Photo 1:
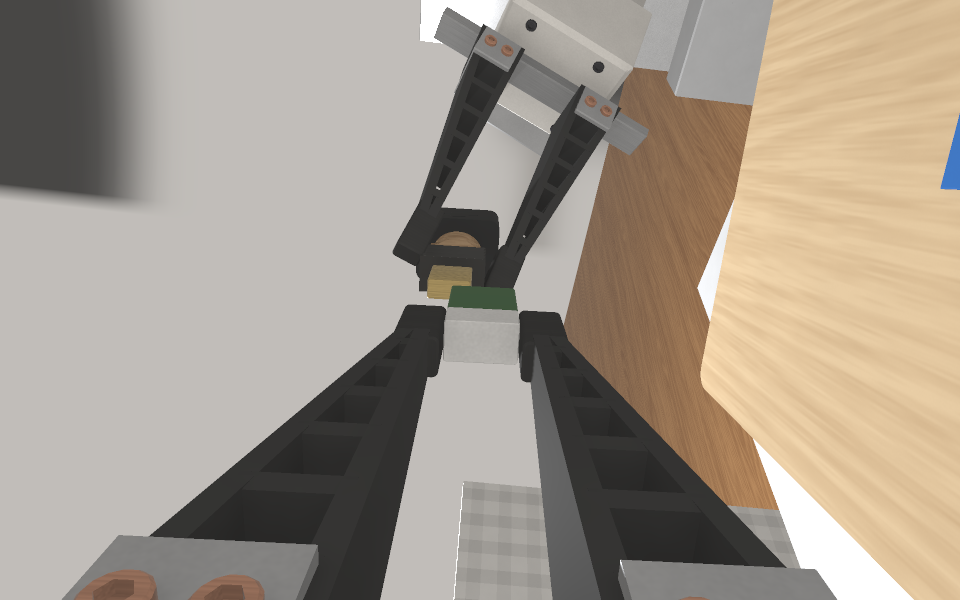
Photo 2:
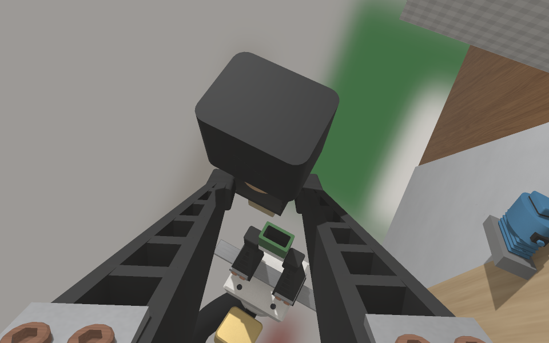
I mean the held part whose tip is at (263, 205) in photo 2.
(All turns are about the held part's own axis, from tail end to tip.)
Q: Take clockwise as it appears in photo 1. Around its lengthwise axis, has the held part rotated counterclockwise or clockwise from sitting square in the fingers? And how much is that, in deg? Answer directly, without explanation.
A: 26 degrees counterclockwise
